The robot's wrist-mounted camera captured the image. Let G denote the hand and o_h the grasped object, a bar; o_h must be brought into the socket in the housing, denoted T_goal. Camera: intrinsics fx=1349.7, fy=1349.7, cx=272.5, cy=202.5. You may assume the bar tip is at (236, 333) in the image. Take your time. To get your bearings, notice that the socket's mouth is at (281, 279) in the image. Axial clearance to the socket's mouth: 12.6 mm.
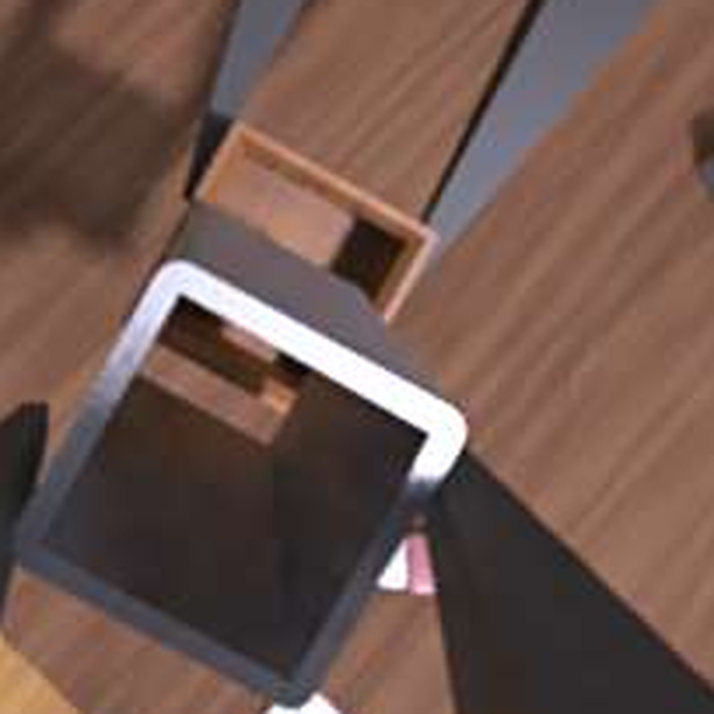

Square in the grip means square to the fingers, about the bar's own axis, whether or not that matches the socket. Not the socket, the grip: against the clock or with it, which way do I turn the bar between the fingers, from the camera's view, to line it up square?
against
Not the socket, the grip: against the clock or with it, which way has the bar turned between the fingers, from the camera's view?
with
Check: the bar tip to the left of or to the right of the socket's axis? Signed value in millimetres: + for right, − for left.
-7.1
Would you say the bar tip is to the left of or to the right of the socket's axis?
Left
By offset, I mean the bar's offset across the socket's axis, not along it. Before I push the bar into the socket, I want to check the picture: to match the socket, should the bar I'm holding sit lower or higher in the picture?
higher
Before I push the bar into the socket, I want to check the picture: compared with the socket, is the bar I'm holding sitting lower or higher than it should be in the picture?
lower
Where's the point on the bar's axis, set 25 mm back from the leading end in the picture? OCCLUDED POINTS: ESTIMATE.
(236, 361)
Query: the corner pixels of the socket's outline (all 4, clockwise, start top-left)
(244, 149), (410, 242), (316, 407), (151, 315)
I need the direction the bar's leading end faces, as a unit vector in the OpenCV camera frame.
[-0.03, -0.05, 1.00]
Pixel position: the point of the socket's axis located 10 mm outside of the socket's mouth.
(283, 286)
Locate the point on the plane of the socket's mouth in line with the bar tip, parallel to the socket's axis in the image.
(236, 321)
